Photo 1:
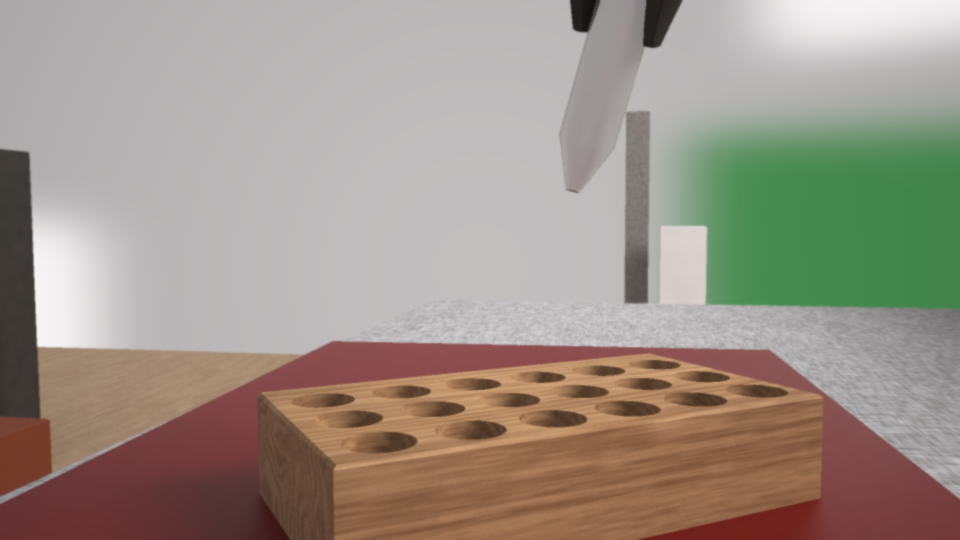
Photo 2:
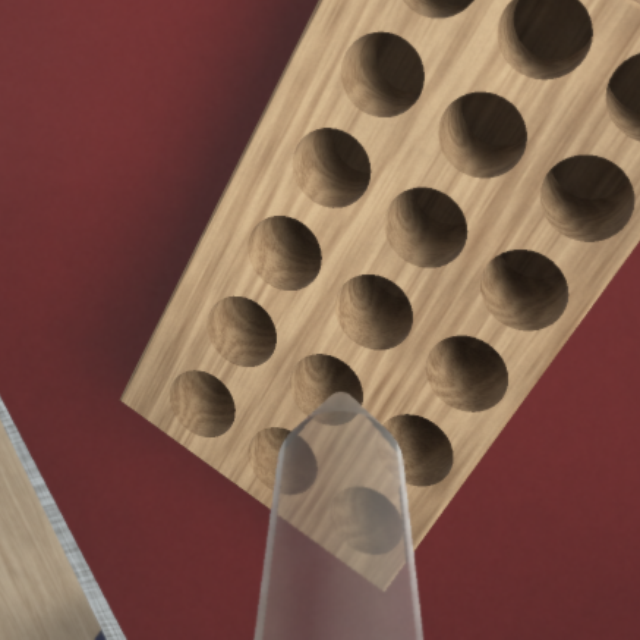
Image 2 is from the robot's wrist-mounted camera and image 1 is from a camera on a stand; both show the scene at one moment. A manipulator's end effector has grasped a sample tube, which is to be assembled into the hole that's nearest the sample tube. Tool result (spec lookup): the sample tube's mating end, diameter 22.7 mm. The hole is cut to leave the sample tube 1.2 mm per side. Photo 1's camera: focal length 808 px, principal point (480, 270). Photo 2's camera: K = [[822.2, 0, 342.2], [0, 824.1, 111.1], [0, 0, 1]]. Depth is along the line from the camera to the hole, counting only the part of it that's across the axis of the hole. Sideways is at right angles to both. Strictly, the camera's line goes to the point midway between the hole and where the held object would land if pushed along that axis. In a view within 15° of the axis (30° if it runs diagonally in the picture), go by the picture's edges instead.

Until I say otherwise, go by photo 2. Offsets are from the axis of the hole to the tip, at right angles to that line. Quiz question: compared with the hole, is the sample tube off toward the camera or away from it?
Away from it
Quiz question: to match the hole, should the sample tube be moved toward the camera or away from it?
Toward it
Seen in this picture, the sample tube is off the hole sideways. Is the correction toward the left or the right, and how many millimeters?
Toward the left, 5 mm
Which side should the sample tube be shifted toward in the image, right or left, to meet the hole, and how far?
Left, 5 mm
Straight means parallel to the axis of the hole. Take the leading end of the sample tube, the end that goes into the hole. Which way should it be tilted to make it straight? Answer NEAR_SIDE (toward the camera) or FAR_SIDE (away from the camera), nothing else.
NEAR_SIDE
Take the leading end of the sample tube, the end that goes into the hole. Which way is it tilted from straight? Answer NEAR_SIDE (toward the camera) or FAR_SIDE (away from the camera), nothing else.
FAR_SIDE
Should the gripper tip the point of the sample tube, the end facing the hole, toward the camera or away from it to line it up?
Toward the camera
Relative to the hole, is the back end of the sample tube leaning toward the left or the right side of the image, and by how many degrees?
Toward the right side, 16 degrees
